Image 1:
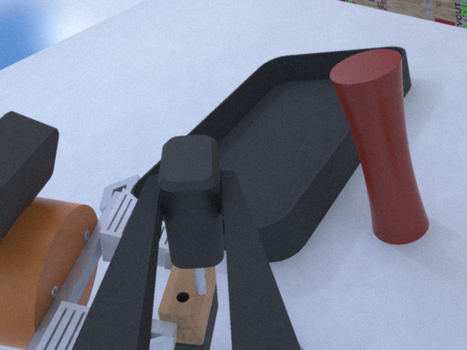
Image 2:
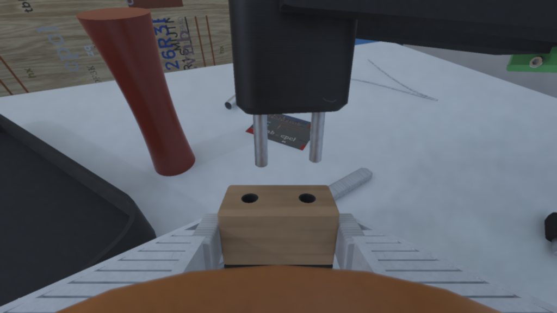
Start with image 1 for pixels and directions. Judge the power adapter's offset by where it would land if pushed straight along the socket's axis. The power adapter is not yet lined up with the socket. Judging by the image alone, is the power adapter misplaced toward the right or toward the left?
Toward the right
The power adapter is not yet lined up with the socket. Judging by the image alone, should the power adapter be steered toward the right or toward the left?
Toward the left
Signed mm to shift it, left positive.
6 mm
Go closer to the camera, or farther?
Farther.
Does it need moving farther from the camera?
Yes.
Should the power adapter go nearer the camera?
No
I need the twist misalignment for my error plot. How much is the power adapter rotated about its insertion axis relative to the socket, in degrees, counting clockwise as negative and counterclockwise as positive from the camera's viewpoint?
11.1°
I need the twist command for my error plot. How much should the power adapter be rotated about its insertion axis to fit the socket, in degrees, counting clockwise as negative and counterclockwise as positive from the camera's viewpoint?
-11.1°
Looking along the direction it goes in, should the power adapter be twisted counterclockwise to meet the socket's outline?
No.
